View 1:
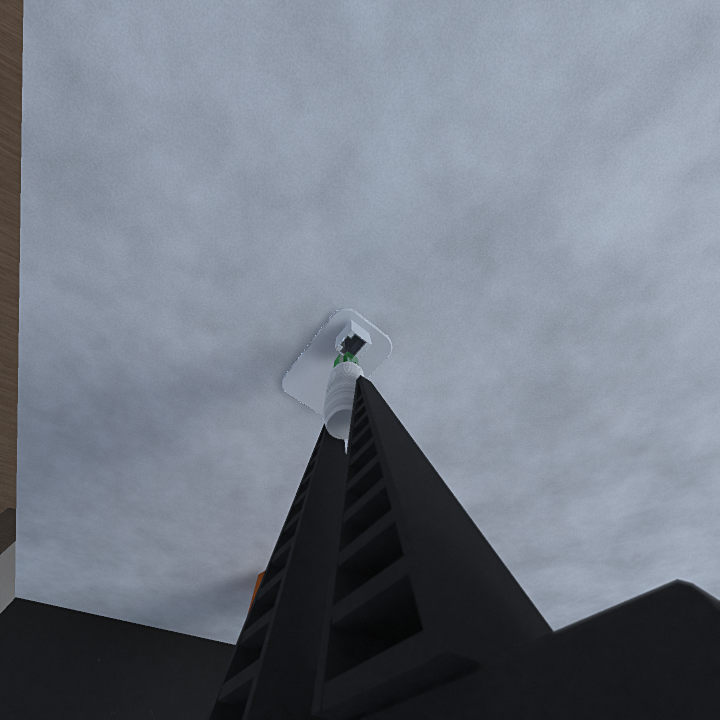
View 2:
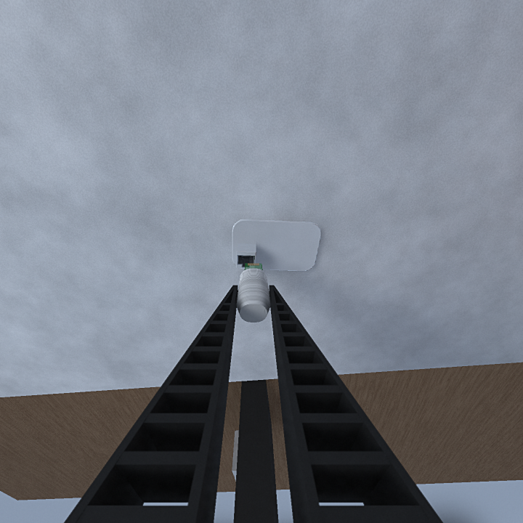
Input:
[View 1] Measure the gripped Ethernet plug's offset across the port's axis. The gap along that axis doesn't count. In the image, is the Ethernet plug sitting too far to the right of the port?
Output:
No

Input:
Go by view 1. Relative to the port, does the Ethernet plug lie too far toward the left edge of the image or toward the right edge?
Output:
It lies too far toward the left edge.

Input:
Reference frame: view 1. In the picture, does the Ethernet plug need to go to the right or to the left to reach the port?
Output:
It needs to go to the right.

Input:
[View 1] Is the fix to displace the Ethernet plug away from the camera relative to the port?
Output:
No

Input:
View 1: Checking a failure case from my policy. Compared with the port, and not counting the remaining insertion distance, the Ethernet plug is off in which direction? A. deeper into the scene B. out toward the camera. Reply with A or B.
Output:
A

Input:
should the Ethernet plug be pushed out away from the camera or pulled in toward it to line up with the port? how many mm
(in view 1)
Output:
pulled in toward the camera, 4.3 mm
